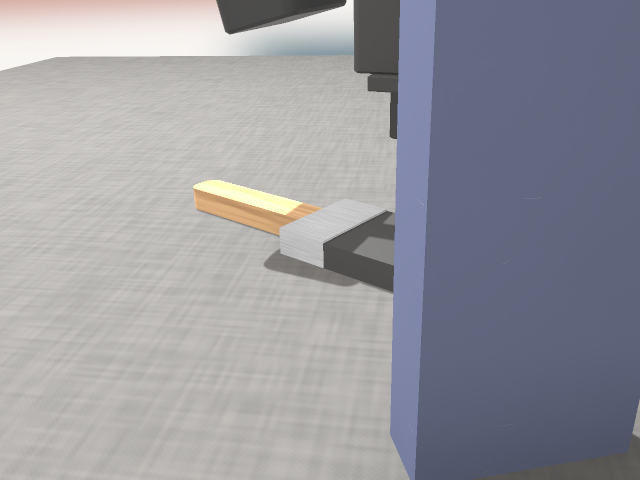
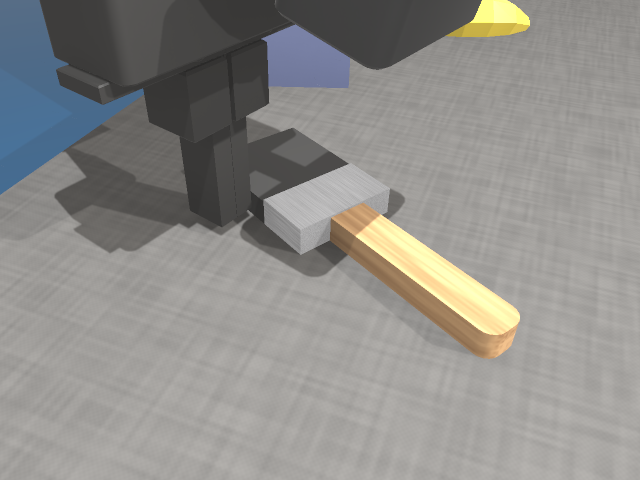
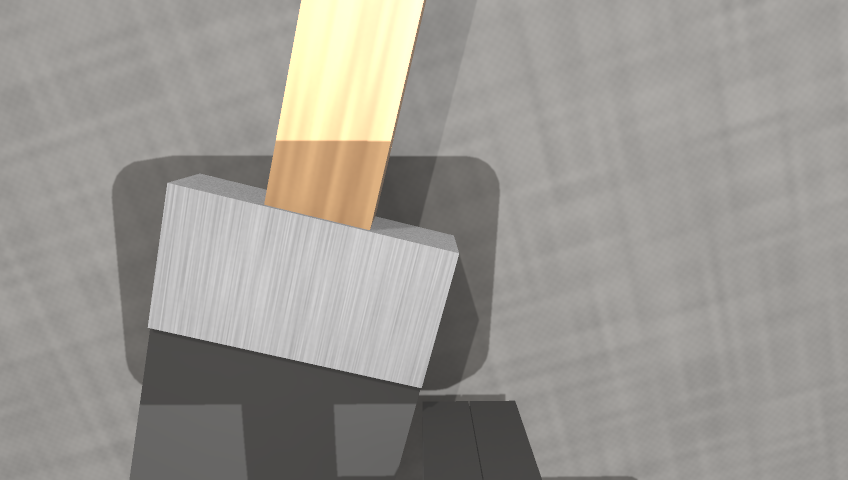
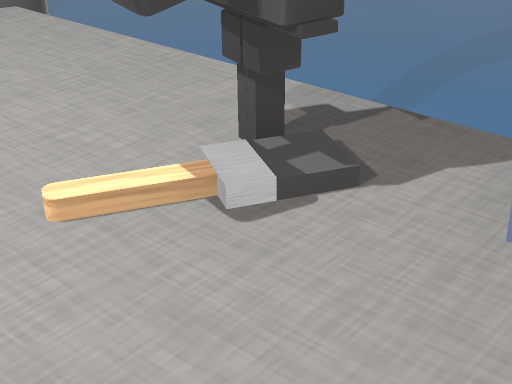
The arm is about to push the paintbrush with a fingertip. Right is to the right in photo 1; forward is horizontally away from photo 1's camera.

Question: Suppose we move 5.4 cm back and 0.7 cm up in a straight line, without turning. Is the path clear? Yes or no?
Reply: No
